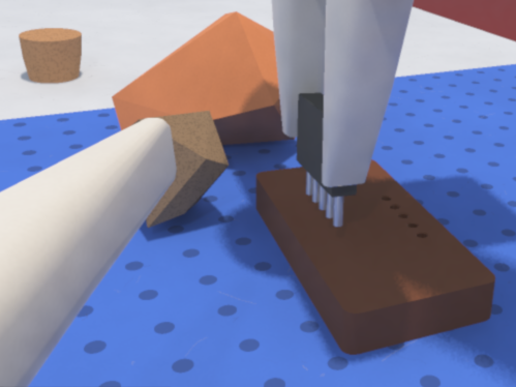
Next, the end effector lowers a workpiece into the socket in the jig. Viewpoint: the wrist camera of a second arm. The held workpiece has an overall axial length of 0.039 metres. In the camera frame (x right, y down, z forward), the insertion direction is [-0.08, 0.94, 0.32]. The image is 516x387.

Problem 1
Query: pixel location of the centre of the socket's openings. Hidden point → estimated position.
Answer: (403, 215)
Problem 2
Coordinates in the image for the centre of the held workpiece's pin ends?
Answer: (323, 208)
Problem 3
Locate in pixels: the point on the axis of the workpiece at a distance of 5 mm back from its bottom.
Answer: (323, 195)
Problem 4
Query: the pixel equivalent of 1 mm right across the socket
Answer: 2.5
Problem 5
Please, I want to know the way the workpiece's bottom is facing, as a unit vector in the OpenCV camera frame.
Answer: [-0.07, 0.97, 0.23]
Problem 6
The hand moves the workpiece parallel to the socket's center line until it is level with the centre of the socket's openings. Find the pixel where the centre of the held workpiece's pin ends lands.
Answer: (322, 228)
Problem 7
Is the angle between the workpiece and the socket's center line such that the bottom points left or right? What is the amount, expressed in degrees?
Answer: 0°
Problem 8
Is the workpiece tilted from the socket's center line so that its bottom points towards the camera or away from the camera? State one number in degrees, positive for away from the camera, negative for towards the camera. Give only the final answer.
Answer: -6
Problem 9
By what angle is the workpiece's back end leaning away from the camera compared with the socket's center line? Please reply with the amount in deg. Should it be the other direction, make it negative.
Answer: 6
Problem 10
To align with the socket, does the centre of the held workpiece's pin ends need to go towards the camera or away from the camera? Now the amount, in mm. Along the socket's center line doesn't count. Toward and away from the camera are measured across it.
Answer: Away, 13.2 mm
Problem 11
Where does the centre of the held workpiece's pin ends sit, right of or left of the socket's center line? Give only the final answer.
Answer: Left
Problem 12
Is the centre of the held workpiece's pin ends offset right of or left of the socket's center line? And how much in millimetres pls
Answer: Left, 30.4 mm
